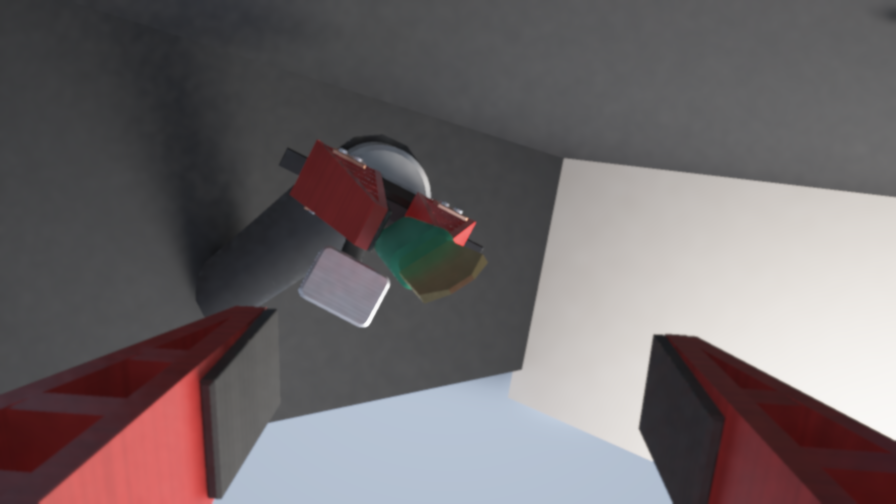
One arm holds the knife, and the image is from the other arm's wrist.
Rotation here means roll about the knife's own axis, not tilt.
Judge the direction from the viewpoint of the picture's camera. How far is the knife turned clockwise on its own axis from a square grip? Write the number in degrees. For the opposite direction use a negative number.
32
